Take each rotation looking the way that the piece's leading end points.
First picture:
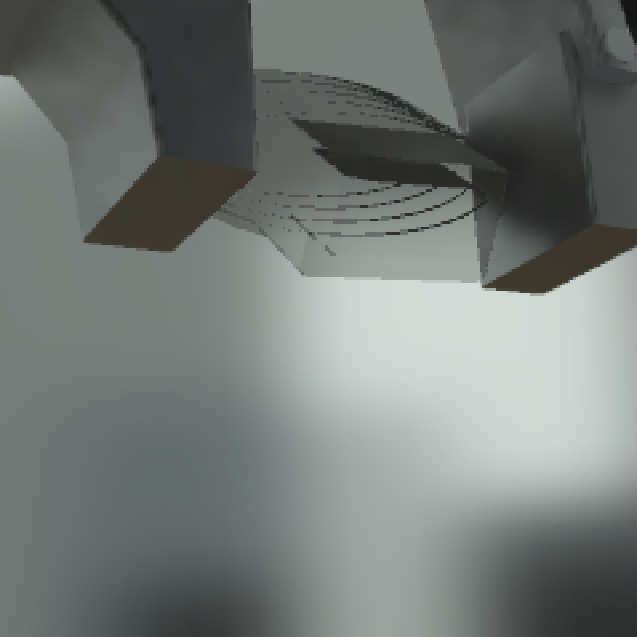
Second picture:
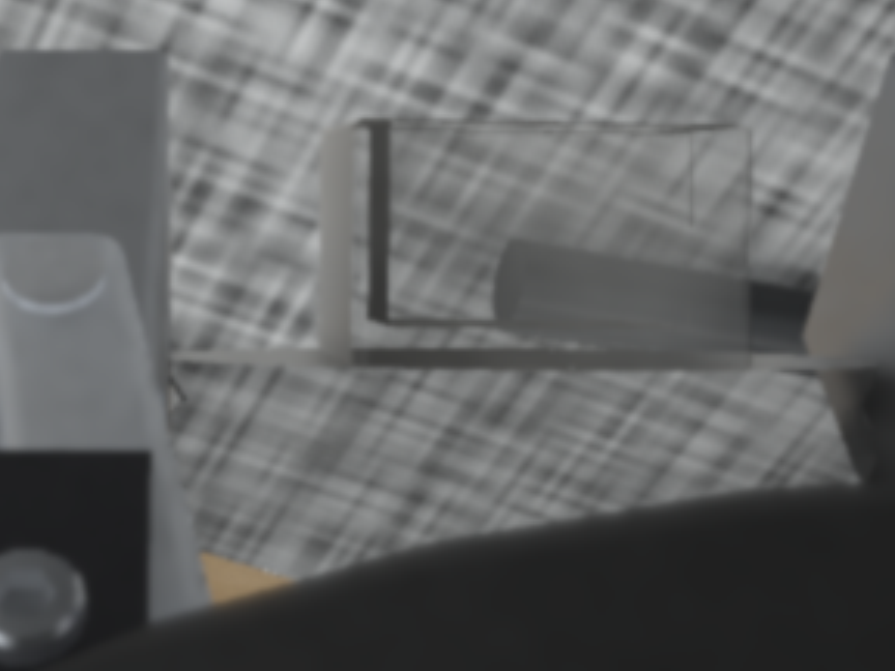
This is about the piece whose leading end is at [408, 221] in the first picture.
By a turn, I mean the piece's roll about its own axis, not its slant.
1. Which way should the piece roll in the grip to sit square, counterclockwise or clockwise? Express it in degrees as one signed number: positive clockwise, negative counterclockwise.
-4.5

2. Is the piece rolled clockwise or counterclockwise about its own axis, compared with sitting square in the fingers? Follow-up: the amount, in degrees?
clockwise, 4.5°
